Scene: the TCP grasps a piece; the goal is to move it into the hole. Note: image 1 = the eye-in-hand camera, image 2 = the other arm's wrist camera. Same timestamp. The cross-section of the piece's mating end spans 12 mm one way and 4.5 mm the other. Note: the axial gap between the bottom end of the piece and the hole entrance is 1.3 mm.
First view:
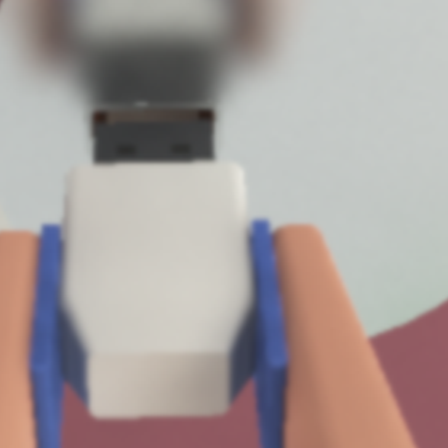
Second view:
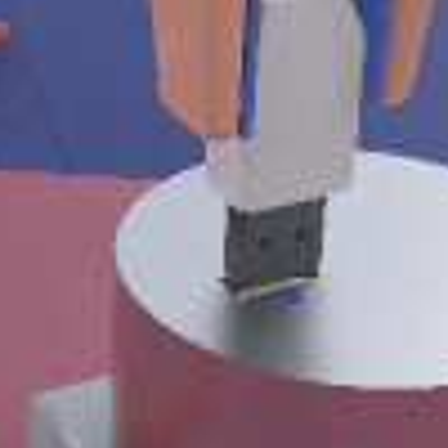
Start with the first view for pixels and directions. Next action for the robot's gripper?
It's lined up and straight, so slide it straight in.
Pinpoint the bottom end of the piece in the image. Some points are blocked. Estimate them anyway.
(153, 139)
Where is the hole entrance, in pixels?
(153, 131)
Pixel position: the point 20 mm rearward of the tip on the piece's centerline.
(156, 252)
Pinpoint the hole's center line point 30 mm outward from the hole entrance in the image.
(158, 308)
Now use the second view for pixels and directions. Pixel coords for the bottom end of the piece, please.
(271, 269)
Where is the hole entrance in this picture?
(270, 278)
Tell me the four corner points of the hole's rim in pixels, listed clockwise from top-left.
(216, 279), (301, 258), (323, 277), (237, 298)
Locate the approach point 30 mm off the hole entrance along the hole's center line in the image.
(286, 62)
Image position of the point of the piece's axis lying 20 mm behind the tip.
(282, 128)
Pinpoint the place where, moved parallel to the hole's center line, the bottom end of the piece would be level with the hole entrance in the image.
(271, 278)
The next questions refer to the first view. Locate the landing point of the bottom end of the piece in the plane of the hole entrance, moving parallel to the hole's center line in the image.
(153, 132)
